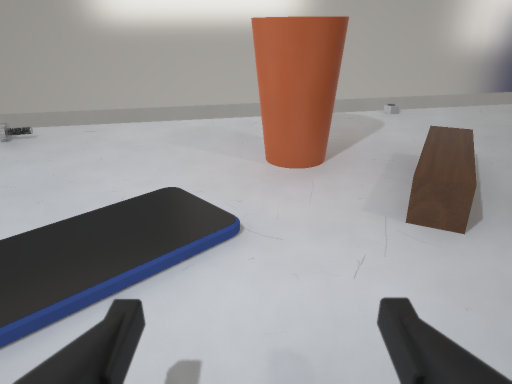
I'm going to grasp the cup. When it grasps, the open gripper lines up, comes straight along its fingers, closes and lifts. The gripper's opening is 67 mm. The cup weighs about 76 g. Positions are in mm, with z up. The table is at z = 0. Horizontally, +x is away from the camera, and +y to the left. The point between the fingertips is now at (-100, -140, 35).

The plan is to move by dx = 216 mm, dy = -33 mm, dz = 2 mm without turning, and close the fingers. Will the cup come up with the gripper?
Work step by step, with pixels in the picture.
Open fingertips: (257, 124) and (340, 123)
Their height above the table: 36 mm
Way in: clear.
The fingers overlap it by 9 mm from their tips.
They only catch its edge, so the first finger pushes it aside.
Answer: No.
